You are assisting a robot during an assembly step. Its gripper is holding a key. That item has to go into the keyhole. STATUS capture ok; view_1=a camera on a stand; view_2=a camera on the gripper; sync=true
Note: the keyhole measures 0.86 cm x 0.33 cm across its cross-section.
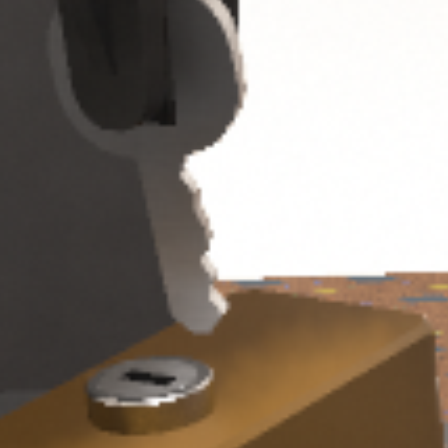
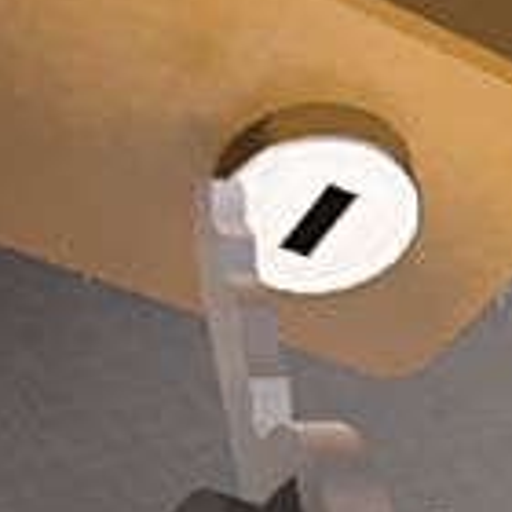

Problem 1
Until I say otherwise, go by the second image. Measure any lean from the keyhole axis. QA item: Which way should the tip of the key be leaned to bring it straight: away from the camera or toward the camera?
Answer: The tip should be leaned 4.5° away from the camera.
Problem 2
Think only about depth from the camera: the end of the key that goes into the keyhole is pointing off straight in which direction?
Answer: Toward the camera
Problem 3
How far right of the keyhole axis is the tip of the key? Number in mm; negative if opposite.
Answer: -8.5
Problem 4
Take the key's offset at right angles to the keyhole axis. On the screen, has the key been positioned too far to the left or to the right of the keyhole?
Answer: It has been positioned too far to the left.
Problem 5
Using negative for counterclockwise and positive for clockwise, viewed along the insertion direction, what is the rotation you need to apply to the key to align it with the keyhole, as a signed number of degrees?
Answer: +19.3°
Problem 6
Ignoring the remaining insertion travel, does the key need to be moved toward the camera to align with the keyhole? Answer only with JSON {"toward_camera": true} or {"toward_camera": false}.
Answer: {"toward_camera": false}
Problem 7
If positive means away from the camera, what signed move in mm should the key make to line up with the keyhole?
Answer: +8.1 mm
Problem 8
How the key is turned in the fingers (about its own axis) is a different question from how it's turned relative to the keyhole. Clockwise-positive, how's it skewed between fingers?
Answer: -19.3°
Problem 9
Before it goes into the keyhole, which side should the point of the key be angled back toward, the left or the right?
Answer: It should be angled back toward the right.
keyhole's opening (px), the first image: [148, 378]
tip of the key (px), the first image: [204, 328]
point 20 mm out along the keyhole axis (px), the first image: [131, 245]
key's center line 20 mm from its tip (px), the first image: [177, 203]
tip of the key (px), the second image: [213, 189]
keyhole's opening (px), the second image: [318, 221]
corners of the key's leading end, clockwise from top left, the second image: [199, 178], [233, 179], [227, 200], [194, 200]
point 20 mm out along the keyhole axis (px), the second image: [342, 395]
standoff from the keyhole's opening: 3.6 mm
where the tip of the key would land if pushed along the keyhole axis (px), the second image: [212, 161]
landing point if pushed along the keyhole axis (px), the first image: [207, 352]
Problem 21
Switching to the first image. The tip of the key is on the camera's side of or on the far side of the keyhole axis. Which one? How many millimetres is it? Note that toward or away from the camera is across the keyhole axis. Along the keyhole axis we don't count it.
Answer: 7.7 mm to the far side
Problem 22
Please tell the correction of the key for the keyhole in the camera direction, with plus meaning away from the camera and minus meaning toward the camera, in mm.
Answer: -7.7 mm
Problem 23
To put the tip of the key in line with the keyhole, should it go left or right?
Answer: left
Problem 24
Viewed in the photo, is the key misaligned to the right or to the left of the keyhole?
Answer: Right
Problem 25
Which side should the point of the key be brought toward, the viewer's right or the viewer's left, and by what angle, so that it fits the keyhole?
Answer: The viewer's left, 5.0°
